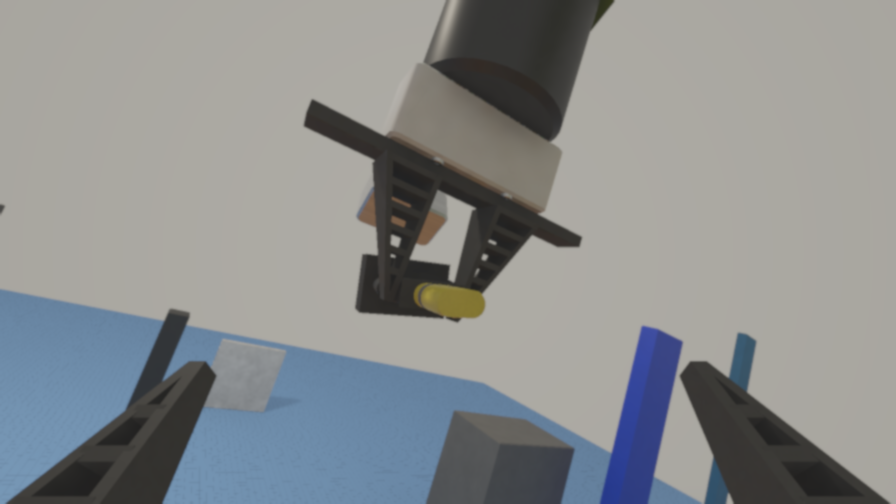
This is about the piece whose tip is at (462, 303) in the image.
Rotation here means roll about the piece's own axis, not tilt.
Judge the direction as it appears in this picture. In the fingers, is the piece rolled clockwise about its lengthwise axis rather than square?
No
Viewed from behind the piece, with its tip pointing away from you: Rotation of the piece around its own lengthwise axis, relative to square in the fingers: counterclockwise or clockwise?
Clockwise
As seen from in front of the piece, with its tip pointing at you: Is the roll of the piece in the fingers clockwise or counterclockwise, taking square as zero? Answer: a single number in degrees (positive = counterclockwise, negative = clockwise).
12
